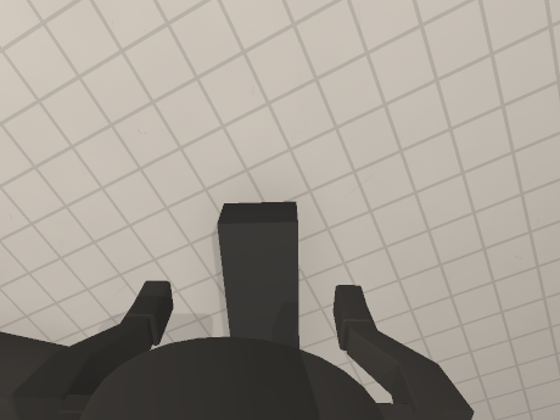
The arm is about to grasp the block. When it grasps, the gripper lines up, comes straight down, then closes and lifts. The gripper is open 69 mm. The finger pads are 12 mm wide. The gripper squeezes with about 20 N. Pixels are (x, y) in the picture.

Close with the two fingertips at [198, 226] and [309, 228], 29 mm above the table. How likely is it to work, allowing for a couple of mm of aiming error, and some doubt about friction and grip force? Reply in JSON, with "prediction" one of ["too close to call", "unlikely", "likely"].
{"prediction": "likely"}
